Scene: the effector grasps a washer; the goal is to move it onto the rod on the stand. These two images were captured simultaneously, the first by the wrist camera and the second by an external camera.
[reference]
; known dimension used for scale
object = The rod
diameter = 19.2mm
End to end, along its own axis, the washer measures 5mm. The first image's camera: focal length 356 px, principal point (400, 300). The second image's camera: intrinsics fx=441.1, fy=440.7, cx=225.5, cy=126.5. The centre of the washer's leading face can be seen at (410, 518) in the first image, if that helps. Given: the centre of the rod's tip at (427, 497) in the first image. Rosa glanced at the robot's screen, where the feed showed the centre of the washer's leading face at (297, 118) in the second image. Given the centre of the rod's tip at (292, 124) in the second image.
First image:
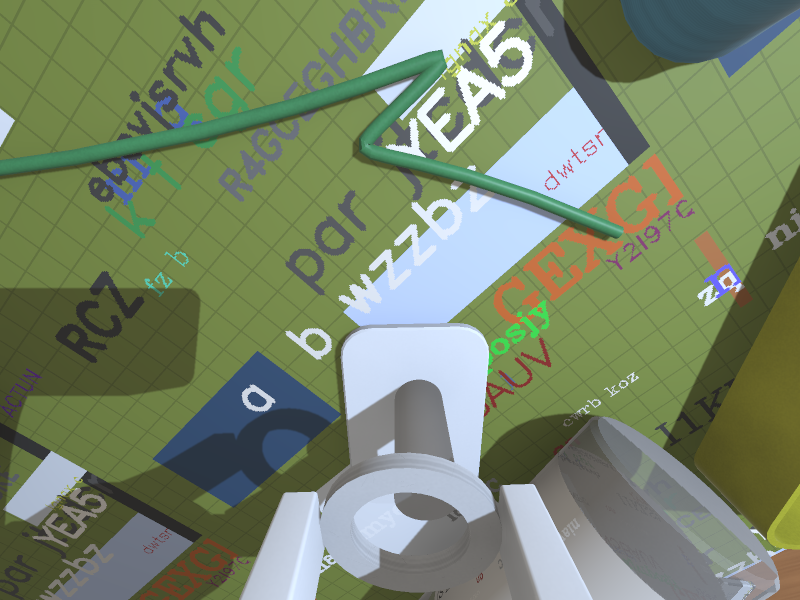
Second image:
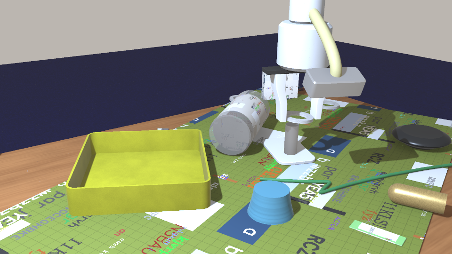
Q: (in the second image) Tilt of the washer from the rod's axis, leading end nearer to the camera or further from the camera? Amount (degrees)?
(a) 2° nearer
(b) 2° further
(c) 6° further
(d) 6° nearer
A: a

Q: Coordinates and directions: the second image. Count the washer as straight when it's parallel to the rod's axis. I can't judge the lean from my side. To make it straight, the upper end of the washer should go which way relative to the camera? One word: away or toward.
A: toward

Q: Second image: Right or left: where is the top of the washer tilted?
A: right

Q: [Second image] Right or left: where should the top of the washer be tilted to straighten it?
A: left

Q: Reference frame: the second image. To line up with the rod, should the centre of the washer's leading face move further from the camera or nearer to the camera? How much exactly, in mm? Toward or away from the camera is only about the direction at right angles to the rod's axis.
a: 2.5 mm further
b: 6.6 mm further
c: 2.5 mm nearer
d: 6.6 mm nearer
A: a

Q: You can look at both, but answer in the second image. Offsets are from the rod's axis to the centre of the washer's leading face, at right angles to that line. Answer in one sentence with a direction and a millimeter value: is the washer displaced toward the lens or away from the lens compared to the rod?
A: It is displaced 2.5 mm toward the lens.

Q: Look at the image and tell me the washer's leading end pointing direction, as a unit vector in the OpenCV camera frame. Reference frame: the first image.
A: [0.06, -0.38, 0.92]

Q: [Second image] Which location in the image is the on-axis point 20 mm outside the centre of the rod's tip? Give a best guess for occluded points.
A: (293, 111)

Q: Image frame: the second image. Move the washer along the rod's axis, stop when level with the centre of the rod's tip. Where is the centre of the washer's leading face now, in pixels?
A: (296, 125)

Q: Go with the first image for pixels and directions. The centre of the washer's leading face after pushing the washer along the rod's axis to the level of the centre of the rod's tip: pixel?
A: (409, 484)

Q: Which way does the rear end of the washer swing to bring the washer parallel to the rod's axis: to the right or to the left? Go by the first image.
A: Right
